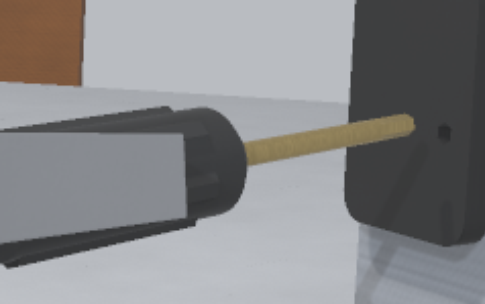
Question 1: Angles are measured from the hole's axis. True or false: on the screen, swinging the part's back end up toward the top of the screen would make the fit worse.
False
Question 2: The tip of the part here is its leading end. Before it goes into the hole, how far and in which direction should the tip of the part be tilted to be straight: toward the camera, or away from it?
9.0° toward the camera
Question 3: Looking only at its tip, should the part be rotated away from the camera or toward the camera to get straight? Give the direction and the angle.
Toward the camera, 9.0°
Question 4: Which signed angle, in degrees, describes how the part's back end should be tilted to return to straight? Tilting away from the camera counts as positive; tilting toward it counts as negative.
+9.0°
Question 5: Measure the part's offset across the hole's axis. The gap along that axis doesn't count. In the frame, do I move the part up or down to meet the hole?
down
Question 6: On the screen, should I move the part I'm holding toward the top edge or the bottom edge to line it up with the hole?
bottom
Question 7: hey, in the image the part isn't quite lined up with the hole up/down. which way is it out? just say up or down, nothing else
up
